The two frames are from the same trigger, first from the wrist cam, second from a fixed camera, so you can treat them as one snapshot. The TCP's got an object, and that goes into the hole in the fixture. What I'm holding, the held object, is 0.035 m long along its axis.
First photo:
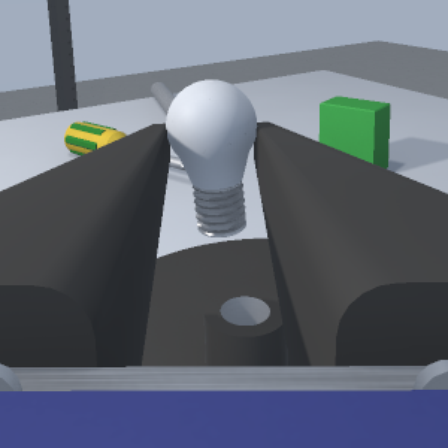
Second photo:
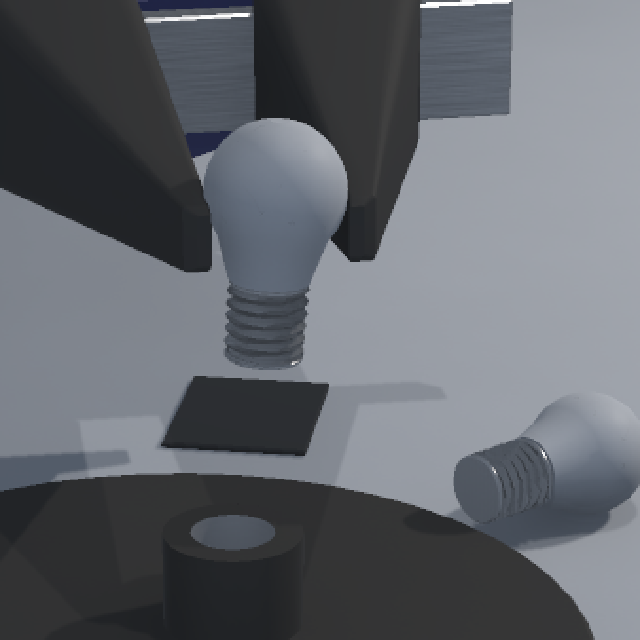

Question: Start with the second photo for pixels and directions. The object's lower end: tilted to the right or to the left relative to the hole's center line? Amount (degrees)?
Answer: 3.9° left

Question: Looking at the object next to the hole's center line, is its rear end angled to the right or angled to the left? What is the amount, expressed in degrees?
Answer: 3.9° right

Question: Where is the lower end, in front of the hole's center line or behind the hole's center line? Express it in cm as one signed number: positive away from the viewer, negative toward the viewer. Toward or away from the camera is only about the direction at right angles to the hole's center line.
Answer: 0.5

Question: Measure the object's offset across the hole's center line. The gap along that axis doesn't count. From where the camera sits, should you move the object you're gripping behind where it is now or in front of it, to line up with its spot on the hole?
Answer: In front

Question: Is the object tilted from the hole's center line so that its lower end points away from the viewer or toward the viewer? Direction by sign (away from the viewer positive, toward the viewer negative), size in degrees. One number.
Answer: -0.9

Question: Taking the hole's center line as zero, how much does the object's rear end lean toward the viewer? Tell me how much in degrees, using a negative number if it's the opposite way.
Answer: -0.9

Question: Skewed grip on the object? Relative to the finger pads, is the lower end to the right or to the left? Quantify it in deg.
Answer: 4.9° left

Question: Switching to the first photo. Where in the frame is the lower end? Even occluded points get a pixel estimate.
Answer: (222, 226)

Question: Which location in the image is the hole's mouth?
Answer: (245, 310)

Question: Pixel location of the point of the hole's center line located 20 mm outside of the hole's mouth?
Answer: (243, 238)

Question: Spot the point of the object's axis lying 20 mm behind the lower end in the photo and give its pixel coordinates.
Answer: (213, 146)

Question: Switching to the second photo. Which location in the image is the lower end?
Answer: (263, 357)

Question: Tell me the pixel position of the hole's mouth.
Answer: (232, 532)

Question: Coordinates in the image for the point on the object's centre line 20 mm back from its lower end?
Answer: (272, 225)

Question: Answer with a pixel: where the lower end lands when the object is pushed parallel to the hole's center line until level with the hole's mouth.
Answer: (262, 517)

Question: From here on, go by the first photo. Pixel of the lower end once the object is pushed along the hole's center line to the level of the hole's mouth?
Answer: (225, 322)

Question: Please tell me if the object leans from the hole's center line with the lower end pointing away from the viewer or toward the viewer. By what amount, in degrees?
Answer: 0.4° away
